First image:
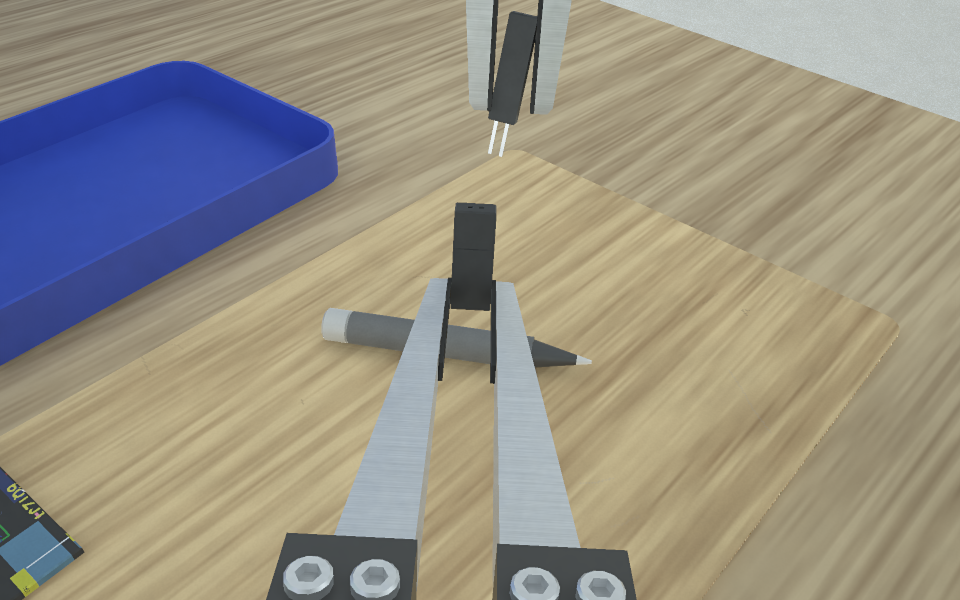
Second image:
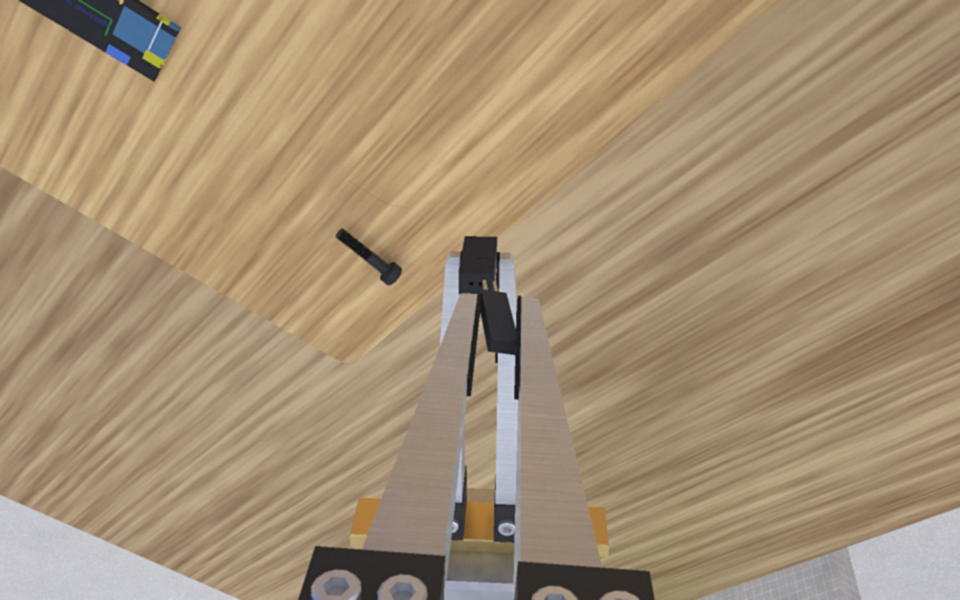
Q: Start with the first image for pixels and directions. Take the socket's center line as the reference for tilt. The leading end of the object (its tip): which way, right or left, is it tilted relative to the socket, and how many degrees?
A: Left, 8°
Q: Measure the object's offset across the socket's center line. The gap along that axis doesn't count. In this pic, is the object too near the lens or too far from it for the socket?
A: Too far
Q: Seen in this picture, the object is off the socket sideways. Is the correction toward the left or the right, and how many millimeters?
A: Toward the left, 3.6 mm
